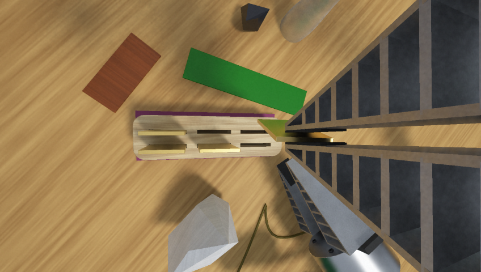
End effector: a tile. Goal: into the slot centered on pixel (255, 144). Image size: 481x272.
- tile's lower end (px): [275, 121]
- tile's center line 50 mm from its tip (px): [294, 132]
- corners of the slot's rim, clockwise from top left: [240, 143], [270, 142], [270, 146], [240, 147]
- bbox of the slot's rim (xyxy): [240, 142, 270, 147]
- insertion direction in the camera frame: [-0.25, -0.06, 0.97]
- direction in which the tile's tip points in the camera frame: [-0.09, -0.22, 0.97]
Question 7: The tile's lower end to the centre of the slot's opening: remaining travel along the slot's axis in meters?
Unclear at this size: probably 0.0170 to 0.0390 m. A closer look would settle it.
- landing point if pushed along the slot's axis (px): [262, 121]
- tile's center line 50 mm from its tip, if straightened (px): [307, 119]
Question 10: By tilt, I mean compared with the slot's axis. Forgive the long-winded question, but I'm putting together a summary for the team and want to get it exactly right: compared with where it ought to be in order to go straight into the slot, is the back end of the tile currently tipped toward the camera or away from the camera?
Toward
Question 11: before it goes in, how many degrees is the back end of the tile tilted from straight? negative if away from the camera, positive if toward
+8°
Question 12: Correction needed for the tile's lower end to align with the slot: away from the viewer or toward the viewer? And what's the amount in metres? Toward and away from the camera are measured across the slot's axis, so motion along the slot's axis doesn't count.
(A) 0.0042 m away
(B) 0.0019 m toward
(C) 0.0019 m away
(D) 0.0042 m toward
D
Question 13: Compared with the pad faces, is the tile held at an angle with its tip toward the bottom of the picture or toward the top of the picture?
up
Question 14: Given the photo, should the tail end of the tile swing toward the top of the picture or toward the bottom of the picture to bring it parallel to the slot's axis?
up
